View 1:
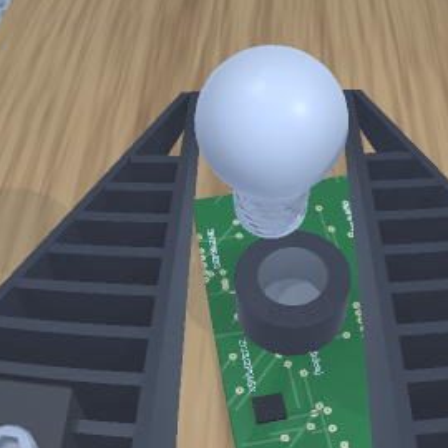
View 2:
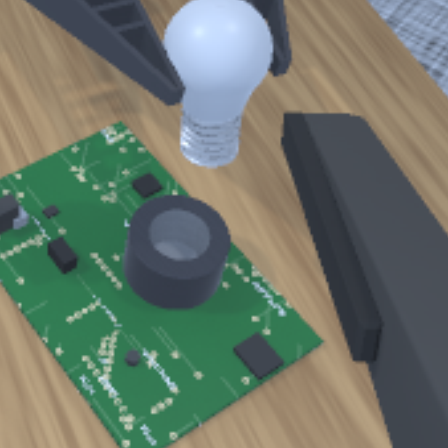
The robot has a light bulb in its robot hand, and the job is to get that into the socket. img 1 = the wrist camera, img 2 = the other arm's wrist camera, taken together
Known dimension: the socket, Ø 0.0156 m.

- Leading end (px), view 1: x=270, y=207
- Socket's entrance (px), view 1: x=292, y=275
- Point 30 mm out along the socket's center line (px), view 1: x=295, y=193
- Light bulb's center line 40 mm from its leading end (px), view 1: x=271, y=79
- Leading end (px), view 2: x=209, y=149
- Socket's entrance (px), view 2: x=179, y=234
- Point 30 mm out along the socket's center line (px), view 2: x=196, y=159
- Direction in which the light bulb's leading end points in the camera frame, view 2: [0.01, 0.79, 0.61]
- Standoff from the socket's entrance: 2.9 cm
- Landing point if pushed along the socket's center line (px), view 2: x=191, y=221
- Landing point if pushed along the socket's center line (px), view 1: x=271, y=285

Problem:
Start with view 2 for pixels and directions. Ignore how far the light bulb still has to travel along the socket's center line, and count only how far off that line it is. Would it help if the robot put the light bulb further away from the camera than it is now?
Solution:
No

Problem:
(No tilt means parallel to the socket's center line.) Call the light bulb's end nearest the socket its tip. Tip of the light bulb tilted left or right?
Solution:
Right

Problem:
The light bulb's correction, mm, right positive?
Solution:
-2 mm

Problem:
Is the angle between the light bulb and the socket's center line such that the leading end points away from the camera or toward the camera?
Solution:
Toward

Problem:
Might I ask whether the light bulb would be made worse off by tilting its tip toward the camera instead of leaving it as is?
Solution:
Yes

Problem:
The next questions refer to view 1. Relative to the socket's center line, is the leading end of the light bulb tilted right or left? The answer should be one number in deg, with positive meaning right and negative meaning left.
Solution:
-0.7
